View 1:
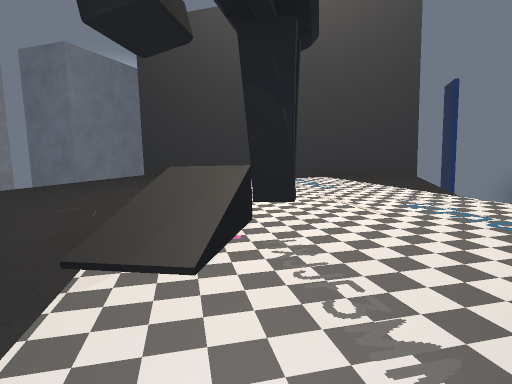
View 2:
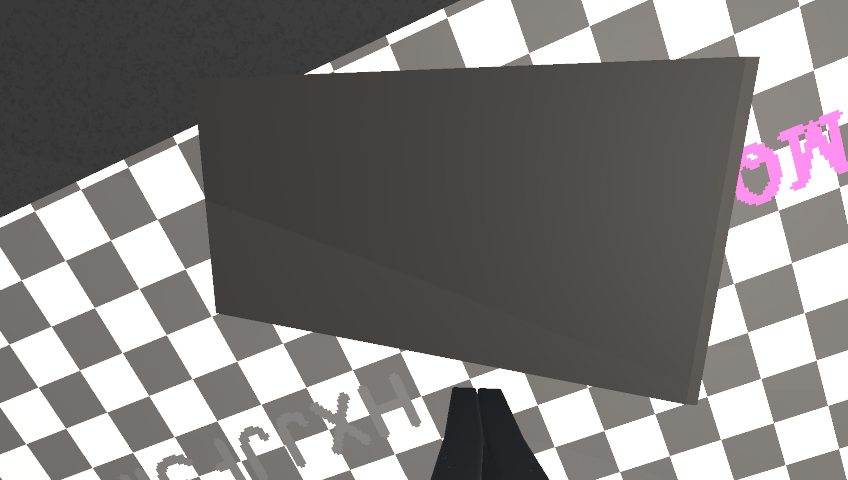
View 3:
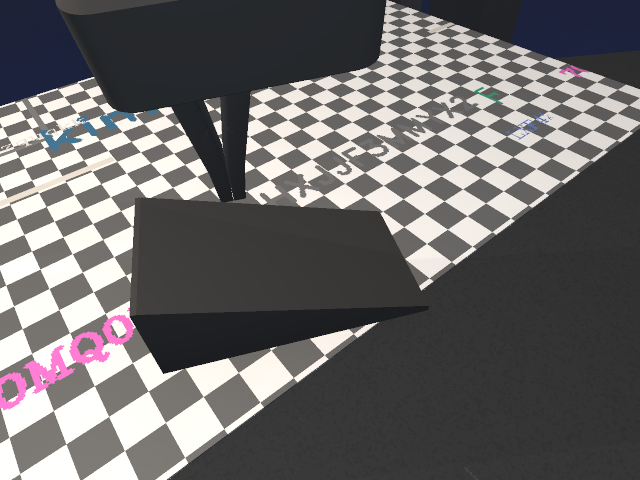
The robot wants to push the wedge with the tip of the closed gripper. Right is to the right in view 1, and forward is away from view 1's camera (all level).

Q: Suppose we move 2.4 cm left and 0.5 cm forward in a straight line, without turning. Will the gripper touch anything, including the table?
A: Yes.
